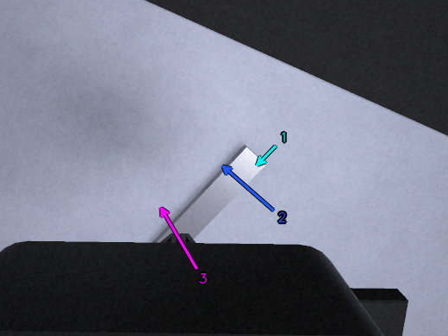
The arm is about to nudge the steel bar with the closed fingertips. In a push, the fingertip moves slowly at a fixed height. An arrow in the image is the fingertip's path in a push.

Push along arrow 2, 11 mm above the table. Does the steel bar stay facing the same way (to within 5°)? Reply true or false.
false
